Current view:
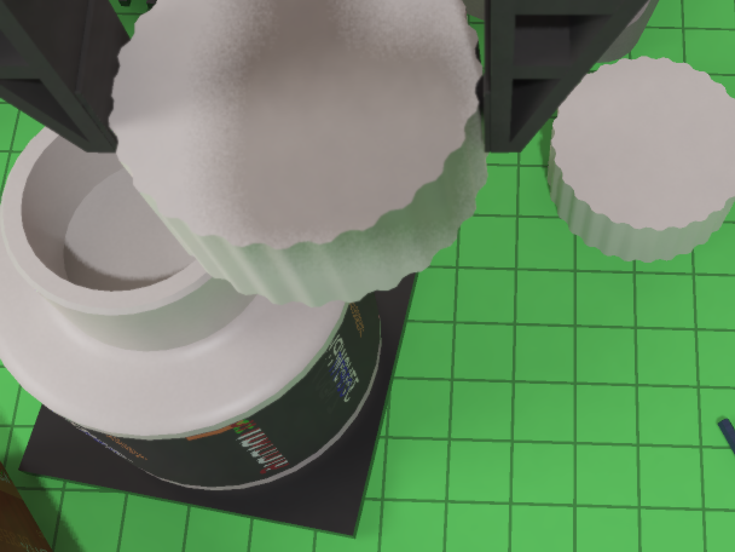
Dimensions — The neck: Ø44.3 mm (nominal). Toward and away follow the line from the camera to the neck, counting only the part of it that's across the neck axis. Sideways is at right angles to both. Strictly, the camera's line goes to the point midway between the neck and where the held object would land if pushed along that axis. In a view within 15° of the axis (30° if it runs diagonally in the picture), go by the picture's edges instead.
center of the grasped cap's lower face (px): (324, 153)
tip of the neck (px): (126, 195)
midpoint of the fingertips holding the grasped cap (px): (307, 99)
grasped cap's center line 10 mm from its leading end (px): (308, 114)
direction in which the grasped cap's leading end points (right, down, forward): [0.07, 0.33, 0.94]
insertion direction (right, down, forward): [0.00, 0.32, 0.95]
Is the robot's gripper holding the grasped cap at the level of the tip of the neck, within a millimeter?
no
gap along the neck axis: 22.9 mm
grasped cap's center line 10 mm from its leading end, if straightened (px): (313, 115)
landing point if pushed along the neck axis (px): (346, 224)
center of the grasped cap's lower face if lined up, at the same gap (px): (72, 120)
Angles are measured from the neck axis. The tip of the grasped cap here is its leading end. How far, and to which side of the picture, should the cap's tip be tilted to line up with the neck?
3° to the left
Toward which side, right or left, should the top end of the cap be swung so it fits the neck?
right
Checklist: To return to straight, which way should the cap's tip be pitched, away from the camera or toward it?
The tip should be pitched 2° away from the camera.
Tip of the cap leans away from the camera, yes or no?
No
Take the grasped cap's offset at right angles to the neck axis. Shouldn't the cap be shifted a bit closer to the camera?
No
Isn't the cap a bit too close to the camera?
Yes
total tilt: 4°
